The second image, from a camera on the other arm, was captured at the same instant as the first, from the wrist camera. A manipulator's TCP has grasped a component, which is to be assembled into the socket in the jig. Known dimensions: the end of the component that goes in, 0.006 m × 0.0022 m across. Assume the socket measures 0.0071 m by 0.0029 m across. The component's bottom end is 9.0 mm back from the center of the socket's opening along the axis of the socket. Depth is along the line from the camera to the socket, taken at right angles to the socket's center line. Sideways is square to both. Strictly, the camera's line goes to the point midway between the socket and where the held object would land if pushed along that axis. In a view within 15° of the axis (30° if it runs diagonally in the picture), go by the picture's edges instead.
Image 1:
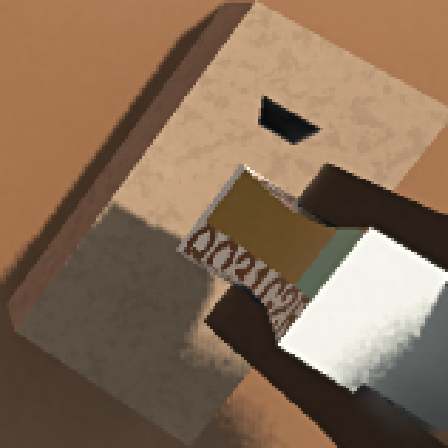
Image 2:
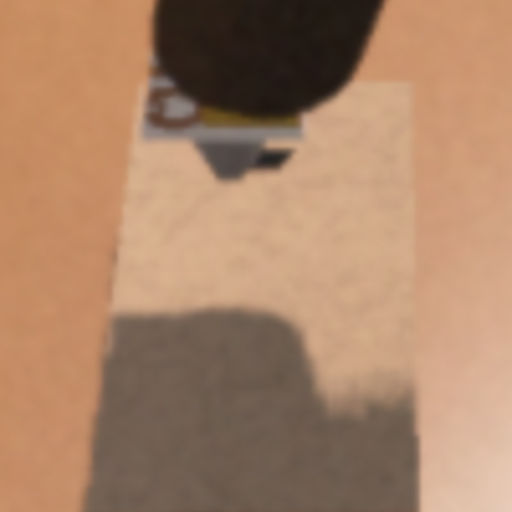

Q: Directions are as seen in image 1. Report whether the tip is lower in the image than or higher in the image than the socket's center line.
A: lower

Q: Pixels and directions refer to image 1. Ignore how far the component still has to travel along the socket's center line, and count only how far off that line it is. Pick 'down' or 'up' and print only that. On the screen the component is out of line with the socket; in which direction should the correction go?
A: up

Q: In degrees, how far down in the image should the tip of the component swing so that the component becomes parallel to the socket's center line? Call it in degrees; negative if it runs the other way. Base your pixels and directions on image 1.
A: 0

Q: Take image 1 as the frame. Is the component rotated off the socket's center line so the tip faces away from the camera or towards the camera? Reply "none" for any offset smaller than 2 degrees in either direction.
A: none

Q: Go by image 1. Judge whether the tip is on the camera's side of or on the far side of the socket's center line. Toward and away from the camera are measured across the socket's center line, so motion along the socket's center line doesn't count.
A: camera's side
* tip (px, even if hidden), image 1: (235, 222)
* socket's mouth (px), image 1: (284, 123)
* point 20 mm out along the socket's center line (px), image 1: (362, 149)
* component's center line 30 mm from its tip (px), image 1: (359, 306)
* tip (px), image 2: (230, 178)
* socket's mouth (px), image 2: (253, 160)
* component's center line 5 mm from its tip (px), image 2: (227, 129)
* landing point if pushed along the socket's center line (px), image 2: (235, 262)
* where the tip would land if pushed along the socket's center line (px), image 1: (210, 205)

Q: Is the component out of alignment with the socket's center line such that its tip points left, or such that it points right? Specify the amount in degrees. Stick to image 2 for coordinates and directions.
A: 0 degrees
